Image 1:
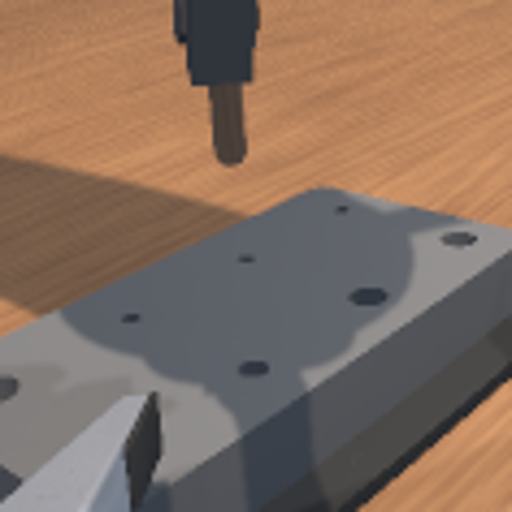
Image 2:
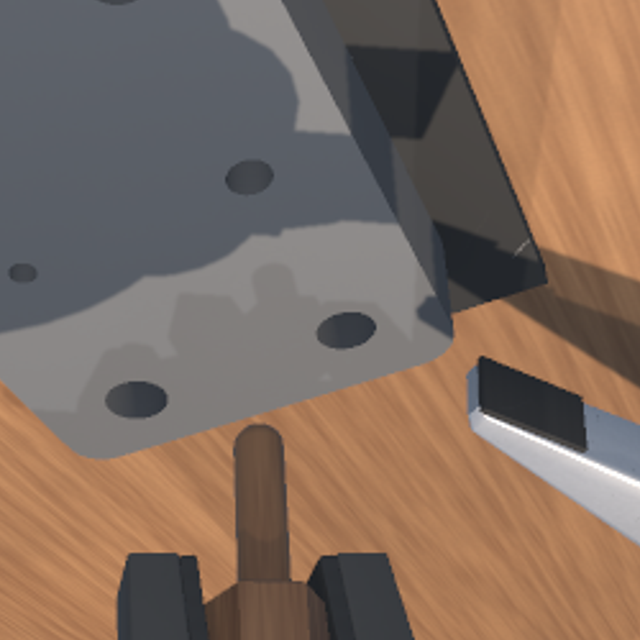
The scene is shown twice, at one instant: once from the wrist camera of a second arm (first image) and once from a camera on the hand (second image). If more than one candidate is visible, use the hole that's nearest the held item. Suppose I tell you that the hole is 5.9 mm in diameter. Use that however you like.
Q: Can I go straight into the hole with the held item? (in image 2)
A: Yes. It's lined up and straight, so push it straight in.
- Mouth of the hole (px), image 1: (253, 368)
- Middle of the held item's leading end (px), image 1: (232, 165)
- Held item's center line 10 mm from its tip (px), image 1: (226, 107)
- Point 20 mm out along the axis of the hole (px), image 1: (242, 269)
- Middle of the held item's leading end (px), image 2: (257, 428)
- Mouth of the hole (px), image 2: (249, 177)
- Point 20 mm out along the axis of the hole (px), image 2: (253, 298)
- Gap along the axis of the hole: 39 mm
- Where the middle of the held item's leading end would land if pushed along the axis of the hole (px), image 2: (249, 178)
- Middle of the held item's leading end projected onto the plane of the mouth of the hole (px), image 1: (253, 368)
